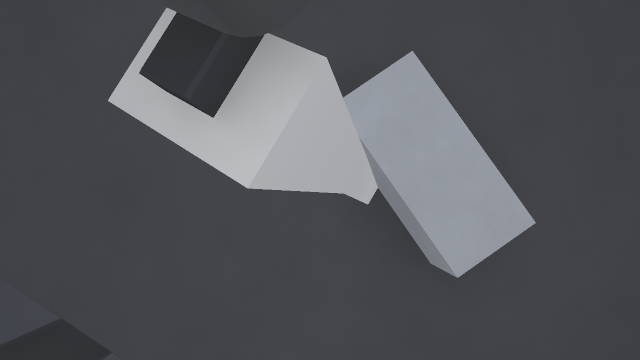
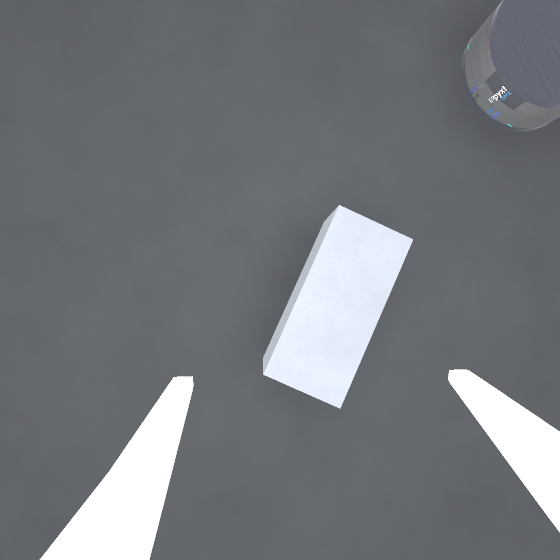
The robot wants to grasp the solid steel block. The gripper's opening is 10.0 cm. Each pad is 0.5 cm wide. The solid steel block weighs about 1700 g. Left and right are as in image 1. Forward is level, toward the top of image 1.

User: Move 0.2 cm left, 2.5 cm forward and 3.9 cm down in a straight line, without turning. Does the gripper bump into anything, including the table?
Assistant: No.
